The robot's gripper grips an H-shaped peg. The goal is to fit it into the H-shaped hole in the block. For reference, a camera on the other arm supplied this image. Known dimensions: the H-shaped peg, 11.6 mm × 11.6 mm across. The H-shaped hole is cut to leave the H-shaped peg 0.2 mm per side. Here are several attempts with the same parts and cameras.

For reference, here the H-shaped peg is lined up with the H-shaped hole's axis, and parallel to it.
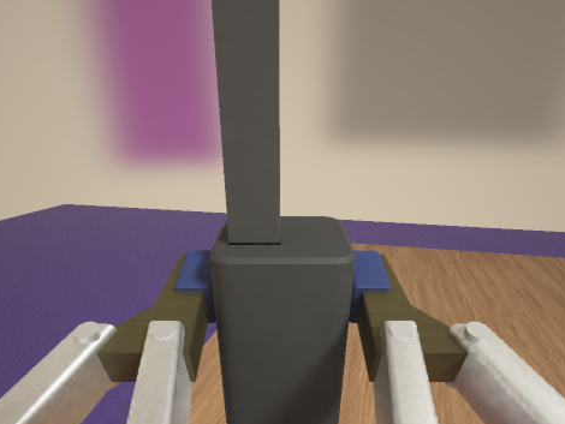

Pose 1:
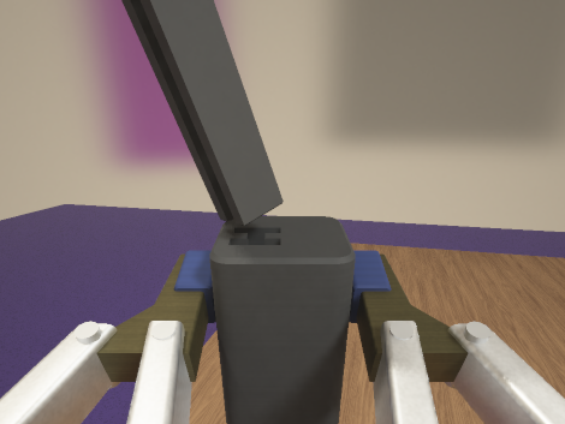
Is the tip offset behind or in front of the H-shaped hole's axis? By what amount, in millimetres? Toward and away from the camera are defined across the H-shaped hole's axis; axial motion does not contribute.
1.7 mm behind
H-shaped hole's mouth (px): (256, 235)
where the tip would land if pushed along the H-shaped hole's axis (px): (252, 233)
